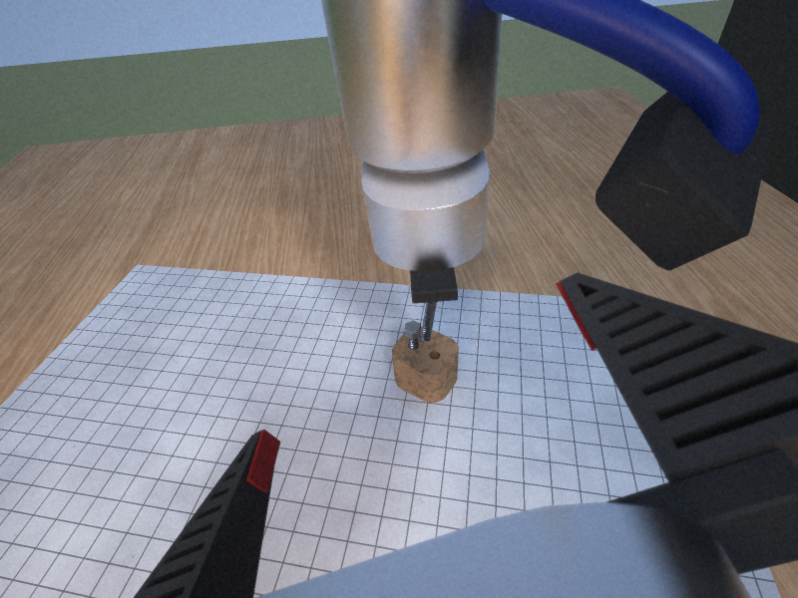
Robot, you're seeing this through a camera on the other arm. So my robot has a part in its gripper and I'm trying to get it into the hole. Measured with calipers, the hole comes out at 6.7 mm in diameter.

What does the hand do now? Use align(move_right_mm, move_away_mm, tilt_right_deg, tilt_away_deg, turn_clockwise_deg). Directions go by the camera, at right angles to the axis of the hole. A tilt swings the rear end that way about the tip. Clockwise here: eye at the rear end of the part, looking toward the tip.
align(5.3, 0.6, -9, -18, 0)

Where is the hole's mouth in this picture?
(434, 355)

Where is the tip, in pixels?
(425, 339)

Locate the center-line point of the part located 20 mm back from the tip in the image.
(430, 308)

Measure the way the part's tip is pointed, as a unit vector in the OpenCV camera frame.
[-0.12, 0.90, 0.42]

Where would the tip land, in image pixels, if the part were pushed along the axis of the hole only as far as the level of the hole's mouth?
(425, 356)

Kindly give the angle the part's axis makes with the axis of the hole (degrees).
20°
